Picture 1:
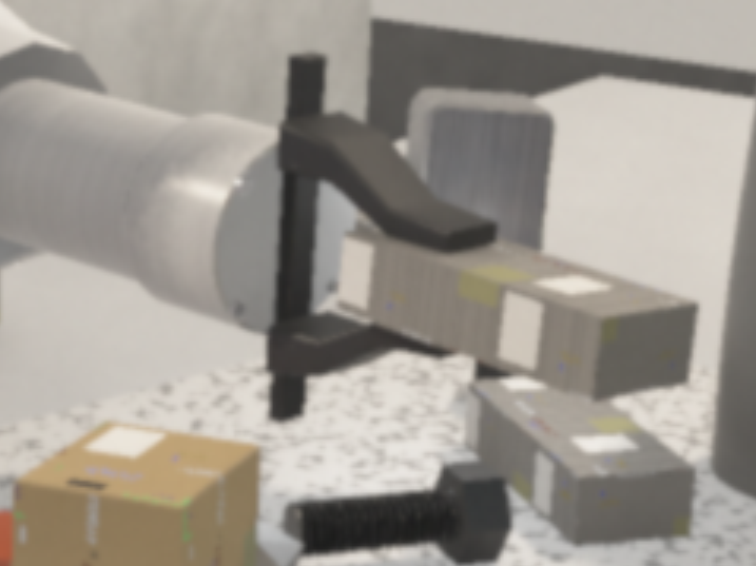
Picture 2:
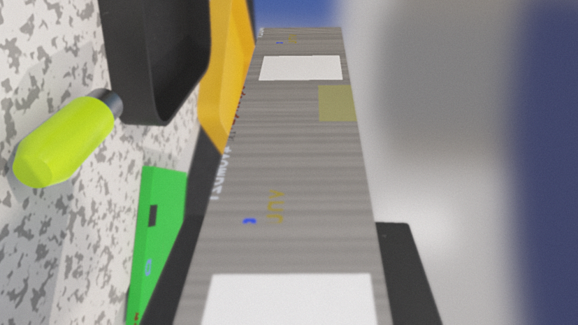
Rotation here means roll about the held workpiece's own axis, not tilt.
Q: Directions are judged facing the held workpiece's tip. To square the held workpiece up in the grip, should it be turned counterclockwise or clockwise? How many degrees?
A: Counterclockwise, 3°
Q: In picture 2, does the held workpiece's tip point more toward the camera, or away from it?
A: Away
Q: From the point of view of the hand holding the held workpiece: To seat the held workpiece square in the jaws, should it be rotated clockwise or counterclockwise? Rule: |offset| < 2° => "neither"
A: Clockwise
